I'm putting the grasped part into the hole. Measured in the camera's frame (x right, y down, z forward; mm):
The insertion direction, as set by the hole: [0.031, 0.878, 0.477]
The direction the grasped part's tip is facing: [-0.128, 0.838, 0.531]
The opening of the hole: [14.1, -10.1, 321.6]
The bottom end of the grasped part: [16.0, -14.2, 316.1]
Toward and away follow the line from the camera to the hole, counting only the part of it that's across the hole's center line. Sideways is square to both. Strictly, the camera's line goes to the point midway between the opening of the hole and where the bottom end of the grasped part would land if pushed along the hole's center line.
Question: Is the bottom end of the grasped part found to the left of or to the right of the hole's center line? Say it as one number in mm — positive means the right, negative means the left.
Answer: +2.2
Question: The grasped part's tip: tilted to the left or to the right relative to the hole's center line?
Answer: left
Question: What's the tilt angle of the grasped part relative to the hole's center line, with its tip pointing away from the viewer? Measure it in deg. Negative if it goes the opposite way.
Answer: +4
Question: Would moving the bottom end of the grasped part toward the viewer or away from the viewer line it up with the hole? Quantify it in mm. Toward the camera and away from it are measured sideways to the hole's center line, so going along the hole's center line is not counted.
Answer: away, 2.8 mm
